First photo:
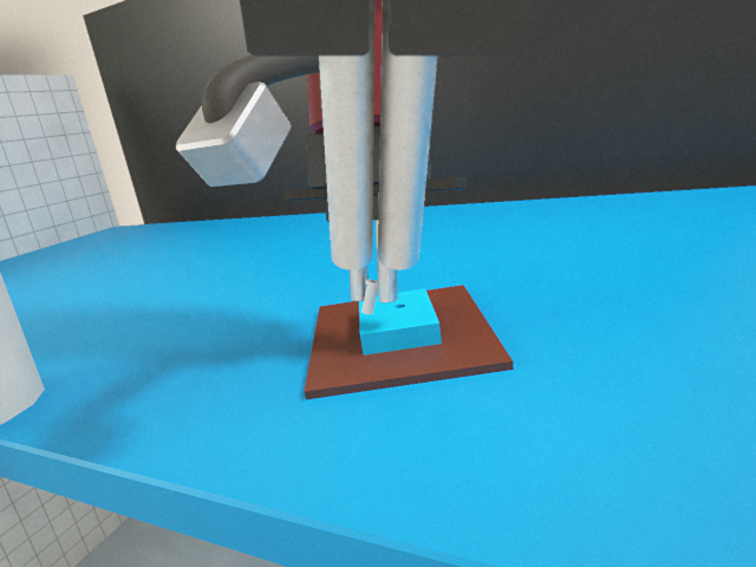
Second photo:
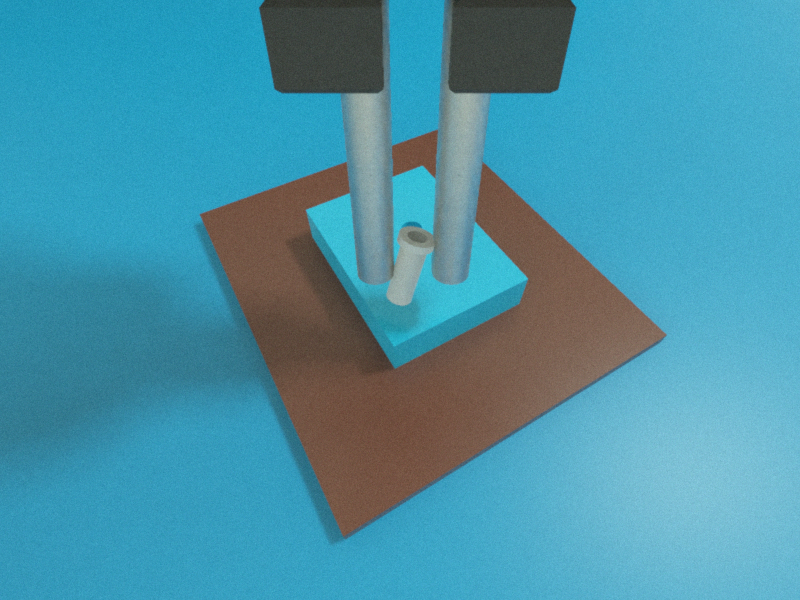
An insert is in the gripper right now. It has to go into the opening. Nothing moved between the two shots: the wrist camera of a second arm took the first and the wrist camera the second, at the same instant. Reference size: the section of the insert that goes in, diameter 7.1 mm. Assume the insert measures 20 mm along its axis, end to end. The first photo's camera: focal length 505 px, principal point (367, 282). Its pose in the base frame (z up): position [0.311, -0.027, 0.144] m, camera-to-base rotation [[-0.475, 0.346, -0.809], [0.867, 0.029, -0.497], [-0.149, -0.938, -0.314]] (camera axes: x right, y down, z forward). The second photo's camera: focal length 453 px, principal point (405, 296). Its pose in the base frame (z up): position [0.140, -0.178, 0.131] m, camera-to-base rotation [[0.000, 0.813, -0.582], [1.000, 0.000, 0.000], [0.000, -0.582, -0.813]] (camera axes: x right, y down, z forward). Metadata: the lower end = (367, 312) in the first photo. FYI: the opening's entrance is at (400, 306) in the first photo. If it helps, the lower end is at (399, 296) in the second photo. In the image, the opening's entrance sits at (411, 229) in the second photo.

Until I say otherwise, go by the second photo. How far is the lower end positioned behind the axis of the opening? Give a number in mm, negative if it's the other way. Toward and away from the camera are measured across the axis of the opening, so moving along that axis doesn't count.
-35.9

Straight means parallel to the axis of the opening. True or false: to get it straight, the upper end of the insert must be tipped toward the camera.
True

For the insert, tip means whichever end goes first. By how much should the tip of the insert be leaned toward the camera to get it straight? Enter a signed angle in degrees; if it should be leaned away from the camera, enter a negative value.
-16°

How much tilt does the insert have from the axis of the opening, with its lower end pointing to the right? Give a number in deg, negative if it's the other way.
-14

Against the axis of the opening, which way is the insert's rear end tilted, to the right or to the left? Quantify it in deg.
14° right
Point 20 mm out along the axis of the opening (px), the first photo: (396, 278)
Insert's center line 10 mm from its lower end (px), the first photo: (370, 296)
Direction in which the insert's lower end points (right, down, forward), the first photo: [-0.20, 0.96, 0.20]
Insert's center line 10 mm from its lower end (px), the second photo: (408, 267)
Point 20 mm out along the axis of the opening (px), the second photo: (412, 182)
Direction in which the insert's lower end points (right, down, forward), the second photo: [-0.24, 0.76, 0.60]
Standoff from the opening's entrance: 10.4 mm
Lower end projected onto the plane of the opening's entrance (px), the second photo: (399, 317)
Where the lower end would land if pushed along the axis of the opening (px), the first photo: (369, 328)
